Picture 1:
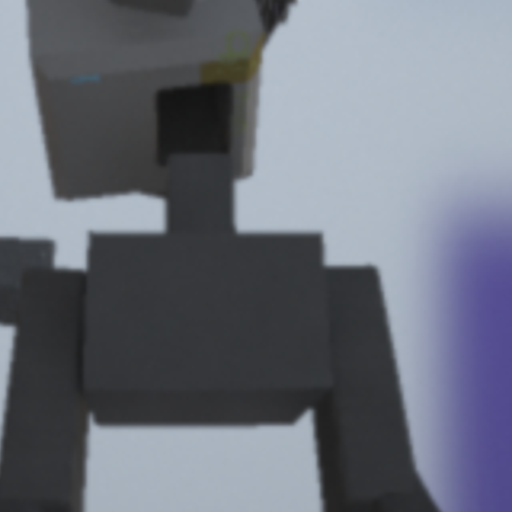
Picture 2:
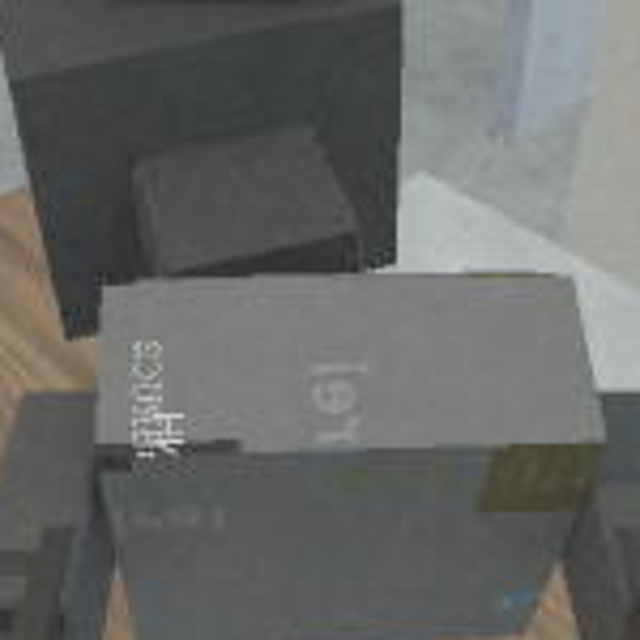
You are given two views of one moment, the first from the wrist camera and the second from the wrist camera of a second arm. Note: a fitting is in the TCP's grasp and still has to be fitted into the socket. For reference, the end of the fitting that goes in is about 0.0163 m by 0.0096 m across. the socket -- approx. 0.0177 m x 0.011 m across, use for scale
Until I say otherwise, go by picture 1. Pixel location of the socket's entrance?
(193,125)

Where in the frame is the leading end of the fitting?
(198,174)

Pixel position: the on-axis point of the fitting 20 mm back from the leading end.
(199,300)

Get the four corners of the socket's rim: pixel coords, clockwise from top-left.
(155,91), (230,82), (227,156), (158,165)

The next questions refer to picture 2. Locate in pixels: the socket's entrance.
(344,337)

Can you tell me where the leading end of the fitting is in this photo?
(269,291)

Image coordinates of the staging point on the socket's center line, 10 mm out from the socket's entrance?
(336,242)

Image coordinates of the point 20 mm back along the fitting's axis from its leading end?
(210,151)

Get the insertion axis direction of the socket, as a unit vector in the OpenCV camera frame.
[0.05, 0.86, -0.51]

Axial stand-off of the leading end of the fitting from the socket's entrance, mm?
4.9 mm

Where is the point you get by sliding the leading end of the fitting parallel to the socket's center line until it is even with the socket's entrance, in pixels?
(271,339)

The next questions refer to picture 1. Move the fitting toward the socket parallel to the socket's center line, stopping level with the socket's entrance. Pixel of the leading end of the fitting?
(193,149)

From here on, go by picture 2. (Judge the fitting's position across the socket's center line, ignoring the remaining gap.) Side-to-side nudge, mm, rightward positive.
5.9 mm

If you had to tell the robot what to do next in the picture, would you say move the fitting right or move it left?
I'd say move it right.

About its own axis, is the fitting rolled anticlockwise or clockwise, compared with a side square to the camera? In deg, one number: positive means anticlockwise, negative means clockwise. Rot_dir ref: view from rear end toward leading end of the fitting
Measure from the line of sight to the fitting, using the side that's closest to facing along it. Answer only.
14

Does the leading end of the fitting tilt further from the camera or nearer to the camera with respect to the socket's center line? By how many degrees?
7° nearer

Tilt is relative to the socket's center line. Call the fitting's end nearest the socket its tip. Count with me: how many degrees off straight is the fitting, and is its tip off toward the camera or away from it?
7 degrees, toward the camera.

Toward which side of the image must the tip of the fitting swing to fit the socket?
Left

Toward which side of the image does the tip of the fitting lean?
Right
